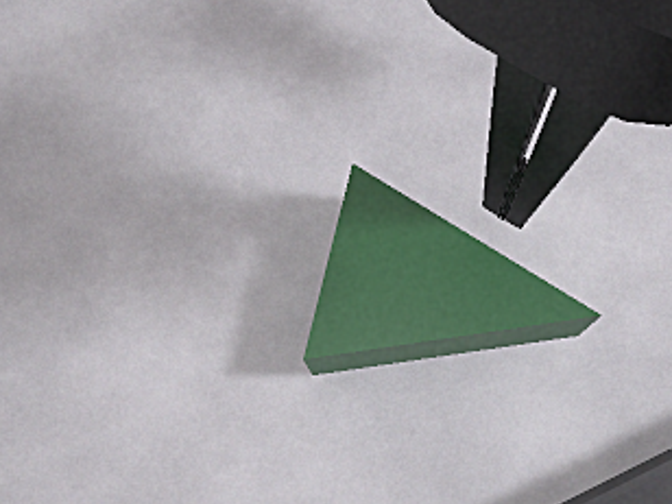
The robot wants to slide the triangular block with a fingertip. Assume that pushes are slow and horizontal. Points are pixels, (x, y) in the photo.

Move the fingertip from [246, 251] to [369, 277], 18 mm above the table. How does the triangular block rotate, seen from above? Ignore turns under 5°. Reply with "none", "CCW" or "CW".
none
